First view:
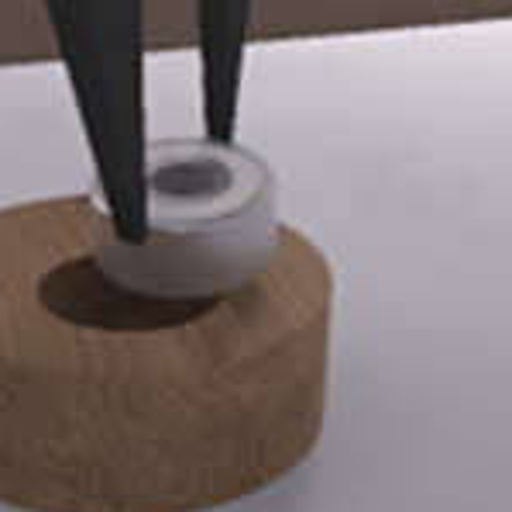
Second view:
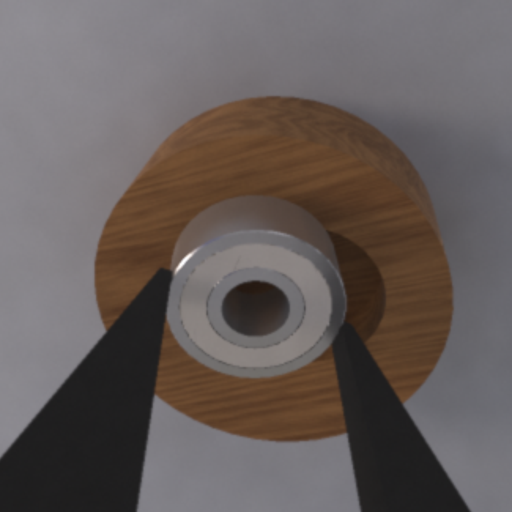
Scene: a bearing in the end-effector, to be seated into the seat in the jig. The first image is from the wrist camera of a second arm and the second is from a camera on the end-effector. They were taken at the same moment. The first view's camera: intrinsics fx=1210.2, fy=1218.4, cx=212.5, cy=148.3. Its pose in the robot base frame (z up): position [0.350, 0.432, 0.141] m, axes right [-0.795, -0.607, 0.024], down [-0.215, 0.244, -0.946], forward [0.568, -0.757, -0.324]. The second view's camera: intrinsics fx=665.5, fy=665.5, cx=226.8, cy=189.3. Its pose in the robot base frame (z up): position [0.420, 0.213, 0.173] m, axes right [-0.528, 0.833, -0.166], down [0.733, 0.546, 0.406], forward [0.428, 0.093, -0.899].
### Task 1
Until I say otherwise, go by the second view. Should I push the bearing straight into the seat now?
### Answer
No. Tilt the bearing's back end 9° left, pivoting on its leading end. Shift the bearing 13 mm right and 8 mm to the far side. Then guide it straight in.
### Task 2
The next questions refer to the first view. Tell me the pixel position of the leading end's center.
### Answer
[185, 245]
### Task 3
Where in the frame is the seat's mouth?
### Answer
[131, 288]
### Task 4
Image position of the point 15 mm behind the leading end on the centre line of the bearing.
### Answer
[183, 184]
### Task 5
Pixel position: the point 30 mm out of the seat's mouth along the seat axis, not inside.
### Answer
[131, 151]
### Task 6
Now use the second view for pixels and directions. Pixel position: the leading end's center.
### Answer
[253, 268]
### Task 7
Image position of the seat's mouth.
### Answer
[304, 297]
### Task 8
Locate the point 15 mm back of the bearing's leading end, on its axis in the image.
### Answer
[255, 305]
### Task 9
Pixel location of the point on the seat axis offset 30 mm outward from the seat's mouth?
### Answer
[296, 376]
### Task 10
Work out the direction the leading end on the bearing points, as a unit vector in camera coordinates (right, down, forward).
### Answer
[0.01, -0.44, 0.90]
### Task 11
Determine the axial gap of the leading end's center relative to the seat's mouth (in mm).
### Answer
5 mm
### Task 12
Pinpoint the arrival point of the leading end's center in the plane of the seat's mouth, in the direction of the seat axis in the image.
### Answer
[256, 258]
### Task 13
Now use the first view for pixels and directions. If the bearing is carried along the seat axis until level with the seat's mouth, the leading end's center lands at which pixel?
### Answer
[185, 266]
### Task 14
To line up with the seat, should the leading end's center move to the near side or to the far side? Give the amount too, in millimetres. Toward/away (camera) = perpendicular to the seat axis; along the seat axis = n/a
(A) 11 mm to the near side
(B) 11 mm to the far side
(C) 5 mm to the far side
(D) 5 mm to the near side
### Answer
A
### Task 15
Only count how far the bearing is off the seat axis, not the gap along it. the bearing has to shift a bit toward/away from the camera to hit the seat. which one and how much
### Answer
toward, 11 mm
